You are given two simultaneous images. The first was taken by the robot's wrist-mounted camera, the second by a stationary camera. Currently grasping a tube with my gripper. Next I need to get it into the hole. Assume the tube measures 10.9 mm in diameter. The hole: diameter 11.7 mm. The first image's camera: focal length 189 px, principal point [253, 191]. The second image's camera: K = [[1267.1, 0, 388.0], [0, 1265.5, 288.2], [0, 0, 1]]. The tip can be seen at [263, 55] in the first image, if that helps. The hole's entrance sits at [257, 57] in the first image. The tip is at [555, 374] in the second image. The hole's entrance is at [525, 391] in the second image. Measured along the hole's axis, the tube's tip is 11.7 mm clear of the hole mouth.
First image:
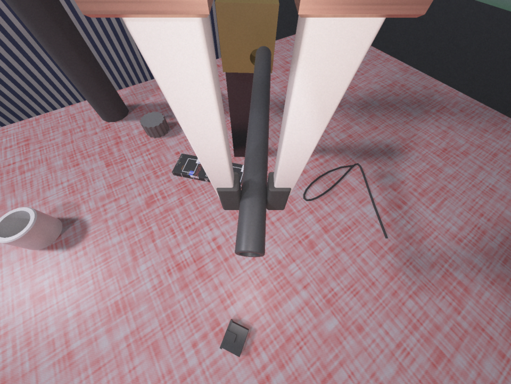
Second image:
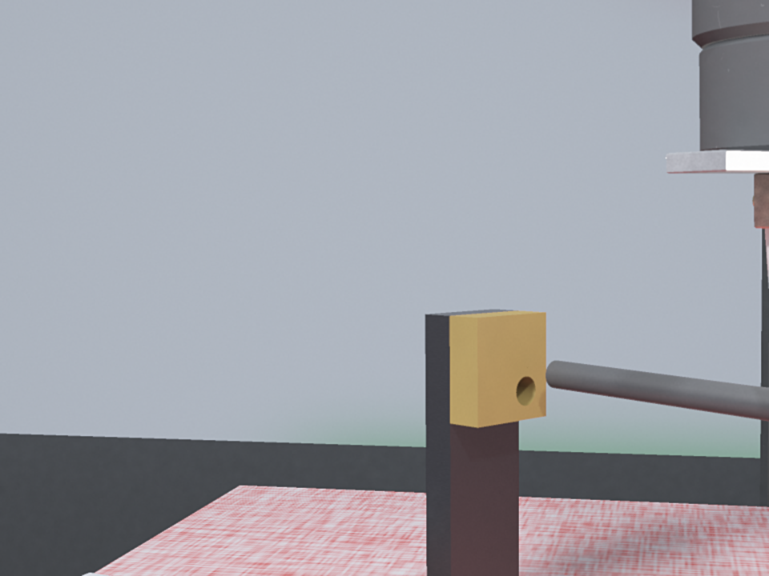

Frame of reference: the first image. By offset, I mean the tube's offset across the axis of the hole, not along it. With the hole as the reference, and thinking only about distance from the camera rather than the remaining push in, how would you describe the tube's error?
Closer to the camera than the target
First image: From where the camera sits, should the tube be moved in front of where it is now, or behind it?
behind
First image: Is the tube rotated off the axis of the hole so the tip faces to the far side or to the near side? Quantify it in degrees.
0.7 deg to the near side
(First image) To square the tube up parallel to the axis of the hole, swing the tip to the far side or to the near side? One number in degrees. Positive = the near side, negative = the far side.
-0.7
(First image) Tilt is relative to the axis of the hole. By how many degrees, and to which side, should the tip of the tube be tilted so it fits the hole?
3.6° to the left
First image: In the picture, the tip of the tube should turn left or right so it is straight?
left
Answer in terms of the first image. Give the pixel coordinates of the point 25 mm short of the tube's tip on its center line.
[262, 76]
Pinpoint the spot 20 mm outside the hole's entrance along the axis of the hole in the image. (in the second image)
[565, 395]
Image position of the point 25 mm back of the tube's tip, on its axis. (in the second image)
[604, 381]
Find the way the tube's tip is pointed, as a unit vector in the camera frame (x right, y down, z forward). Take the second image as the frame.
[-0.63, -0.05, 0.77]
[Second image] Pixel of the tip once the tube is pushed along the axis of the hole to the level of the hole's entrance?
[532, 371]
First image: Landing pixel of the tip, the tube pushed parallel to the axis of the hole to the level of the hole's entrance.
[263, 46]
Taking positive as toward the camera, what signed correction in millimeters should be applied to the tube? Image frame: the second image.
+2.5 mm
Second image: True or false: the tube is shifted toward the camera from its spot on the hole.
False
